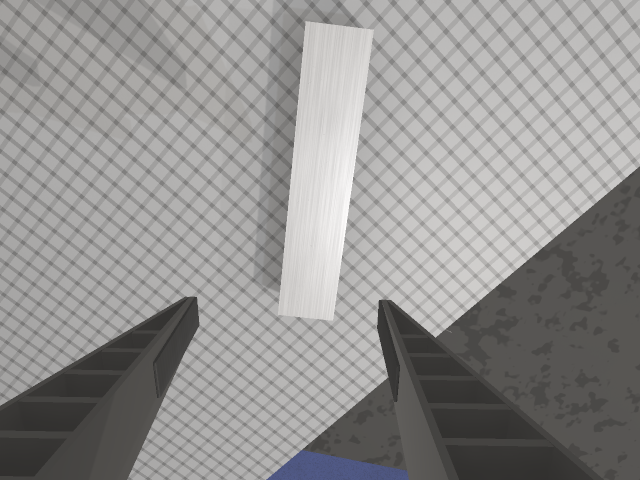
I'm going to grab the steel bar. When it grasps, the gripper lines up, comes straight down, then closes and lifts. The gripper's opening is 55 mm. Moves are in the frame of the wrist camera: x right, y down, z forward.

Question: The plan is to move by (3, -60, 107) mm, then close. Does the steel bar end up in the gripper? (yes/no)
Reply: yes

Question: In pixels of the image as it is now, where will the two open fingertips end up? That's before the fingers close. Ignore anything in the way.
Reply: (257, 171) and (356, 173)

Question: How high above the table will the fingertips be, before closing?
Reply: 12 mm

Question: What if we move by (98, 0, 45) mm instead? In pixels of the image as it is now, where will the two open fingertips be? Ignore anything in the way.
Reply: (467, 293) and (602, 295)

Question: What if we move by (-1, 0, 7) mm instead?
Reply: (201, 307) and (372, 310)

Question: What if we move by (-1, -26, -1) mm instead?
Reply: (194, 227) and (374, 230)

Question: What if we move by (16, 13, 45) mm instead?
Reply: (267, 323) and (401, 325)

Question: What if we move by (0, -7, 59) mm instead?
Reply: (235, 272) and (360, 274)

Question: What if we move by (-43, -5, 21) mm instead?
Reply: (93, 288) and (248, 290)

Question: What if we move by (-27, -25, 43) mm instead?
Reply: (162, 232) and (298, 234)
